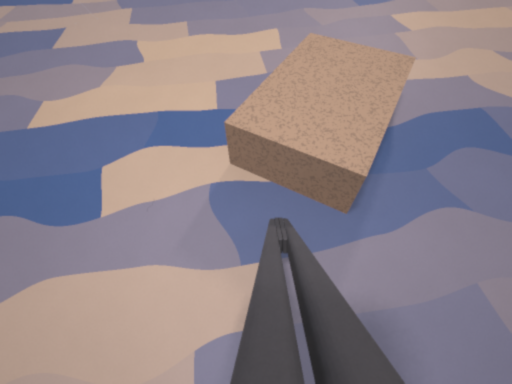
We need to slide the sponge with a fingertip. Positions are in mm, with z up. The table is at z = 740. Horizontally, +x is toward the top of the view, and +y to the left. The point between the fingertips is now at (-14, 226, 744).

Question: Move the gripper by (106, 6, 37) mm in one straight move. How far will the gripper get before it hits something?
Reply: About 27 mm

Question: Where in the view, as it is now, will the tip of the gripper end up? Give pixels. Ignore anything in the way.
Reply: (263, 37)

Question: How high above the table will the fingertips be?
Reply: 41 mm

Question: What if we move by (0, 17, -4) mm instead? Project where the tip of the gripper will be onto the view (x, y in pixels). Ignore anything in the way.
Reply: (243, 227)

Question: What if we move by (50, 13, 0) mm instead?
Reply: (252, 148)
